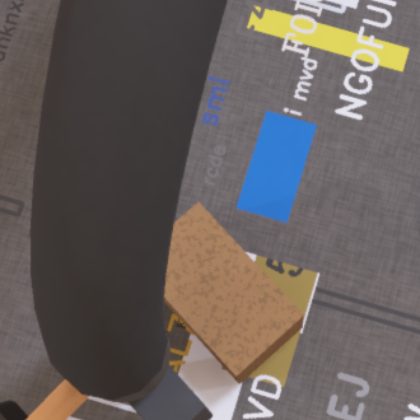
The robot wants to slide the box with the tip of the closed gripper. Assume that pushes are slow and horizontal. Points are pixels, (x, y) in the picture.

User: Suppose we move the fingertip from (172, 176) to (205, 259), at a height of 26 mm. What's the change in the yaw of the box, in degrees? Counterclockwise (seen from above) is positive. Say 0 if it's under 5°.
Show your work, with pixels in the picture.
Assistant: In the picture, it goes mostly down.
The center of mass is at (219, 294).
The push's line passes through the center of mass.
Pushing down, through the center of mass, slides it with almost no turn.
Answer: 0
